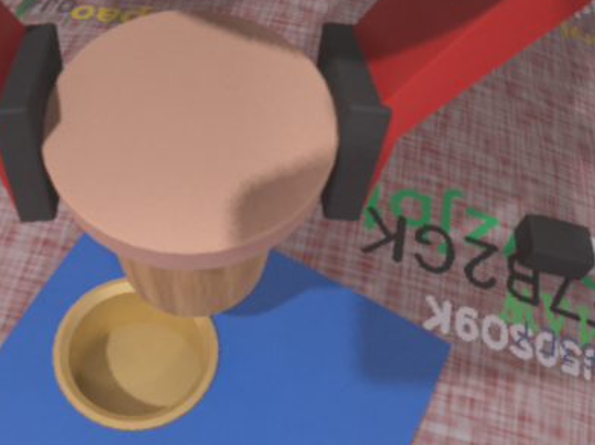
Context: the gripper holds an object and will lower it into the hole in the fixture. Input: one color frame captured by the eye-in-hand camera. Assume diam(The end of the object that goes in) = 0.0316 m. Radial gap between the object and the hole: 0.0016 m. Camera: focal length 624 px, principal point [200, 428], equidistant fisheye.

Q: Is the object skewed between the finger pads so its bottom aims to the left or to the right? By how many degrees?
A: right, 1 degree
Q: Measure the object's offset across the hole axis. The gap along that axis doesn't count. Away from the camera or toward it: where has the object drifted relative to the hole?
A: Away from it
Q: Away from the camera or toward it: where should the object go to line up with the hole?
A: Toward it
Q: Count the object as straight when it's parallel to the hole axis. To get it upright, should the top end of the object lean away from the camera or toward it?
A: away
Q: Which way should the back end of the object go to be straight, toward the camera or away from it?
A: Away from the camera, by 12°.
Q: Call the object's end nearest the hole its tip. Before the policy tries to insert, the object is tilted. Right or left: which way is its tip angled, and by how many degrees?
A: Right, 2 degrees
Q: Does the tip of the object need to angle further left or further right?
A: Further left
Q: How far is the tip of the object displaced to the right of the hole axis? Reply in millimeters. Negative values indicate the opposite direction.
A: 15.9
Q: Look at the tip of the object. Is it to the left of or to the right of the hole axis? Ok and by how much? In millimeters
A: right, 15.9 mm
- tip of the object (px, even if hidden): [193, 250]
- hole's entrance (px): [134, 348]
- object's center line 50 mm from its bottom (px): [189, 132]
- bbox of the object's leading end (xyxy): [130, 194, 255, 309]
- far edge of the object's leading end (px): [186, 194]
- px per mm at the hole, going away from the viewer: 3.6
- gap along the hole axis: 28.0 mm
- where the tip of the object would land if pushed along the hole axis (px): [192, 307]
